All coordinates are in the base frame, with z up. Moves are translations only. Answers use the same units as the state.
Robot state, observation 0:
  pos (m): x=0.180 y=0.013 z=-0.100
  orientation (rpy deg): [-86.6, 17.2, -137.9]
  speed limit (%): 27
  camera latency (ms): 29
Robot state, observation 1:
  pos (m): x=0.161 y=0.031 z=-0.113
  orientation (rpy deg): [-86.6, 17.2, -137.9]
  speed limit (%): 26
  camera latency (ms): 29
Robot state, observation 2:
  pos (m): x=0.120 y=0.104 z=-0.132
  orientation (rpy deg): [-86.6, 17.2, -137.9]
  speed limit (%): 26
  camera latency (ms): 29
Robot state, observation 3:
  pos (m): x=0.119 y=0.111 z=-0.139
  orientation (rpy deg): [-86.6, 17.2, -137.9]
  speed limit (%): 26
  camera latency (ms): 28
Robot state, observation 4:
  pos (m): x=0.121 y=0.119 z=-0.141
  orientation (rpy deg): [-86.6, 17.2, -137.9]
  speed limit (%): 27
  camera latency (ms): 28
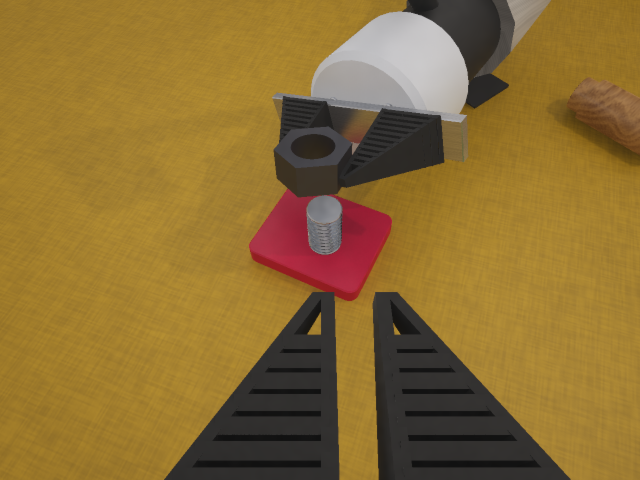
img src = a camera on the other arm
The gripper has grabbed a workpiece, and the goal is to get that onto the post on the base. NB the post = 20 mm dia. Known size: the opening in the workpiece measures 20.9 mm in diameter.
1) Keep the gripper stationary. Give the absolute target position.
x=0.121 y=0.119 z=-0.141

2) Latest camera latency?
28 ms

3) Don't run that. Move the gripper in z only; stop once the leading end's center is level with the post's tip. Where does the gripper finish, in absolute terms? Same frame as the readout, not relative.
x=0.121 y=0.119 z=-0.166
